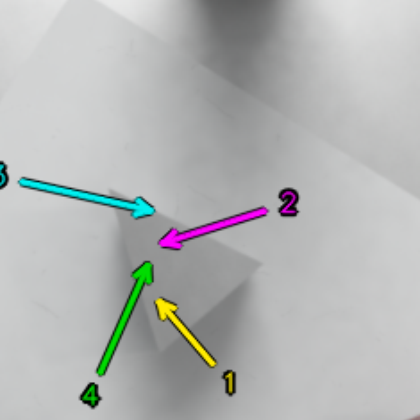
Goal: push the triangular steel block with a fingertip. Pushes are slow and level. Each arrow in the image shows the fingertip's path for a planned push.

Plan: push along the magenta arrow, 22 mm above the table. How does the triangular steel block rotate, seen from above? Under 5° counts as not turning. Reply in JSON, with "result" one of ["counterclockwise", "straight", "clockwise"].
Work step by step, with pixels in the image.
The push goes from (264, 211) to (163, 243).
In the image, it goes mostly left.
The center of mass is at (177, 272).
The push's line passes above the center of mass.
Pushing left, above the center of mass, turns it counterclockwise.
Answer: {"result": "counterclockwise"}
